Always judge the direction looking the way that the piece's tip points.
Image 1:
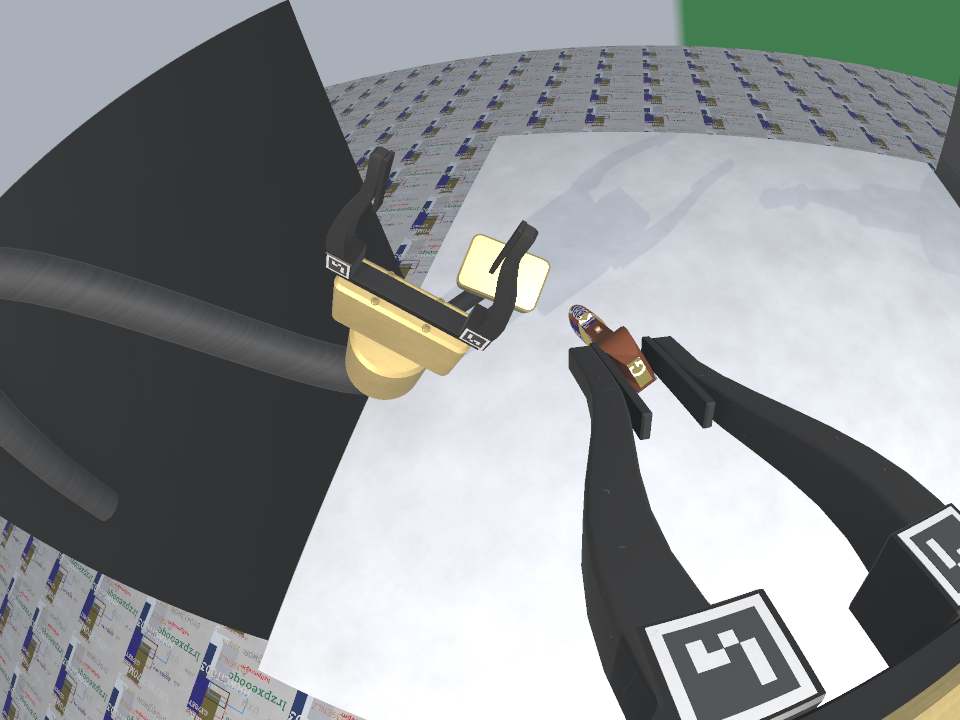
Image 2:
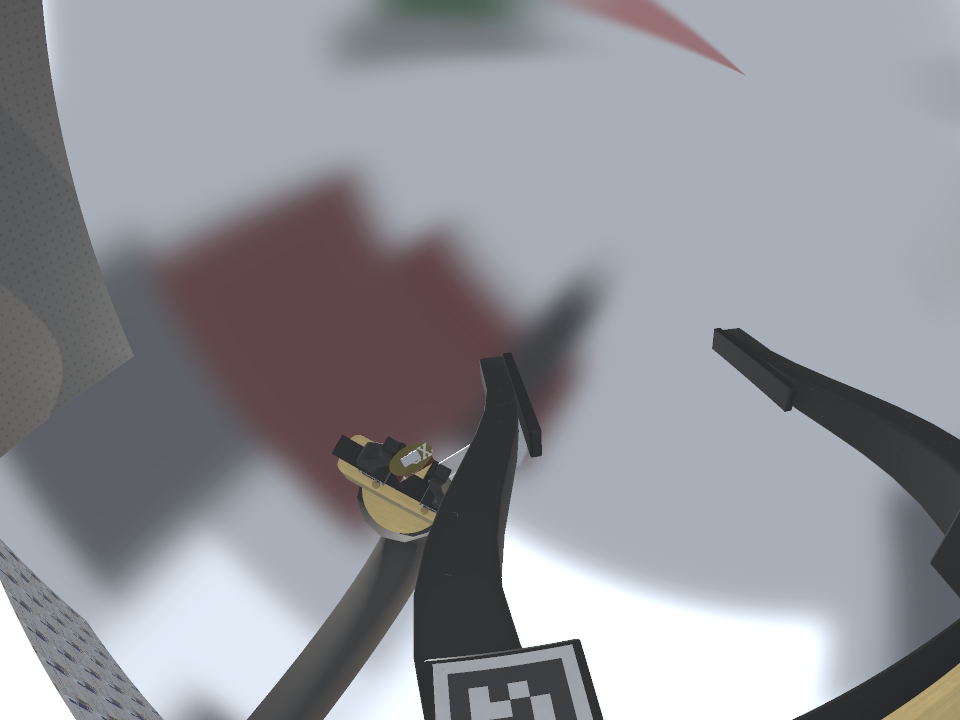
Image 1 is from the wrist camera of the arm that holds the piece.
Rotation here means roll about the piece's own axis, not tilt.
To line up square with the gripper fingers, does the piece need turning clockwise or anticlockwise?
Clockwise
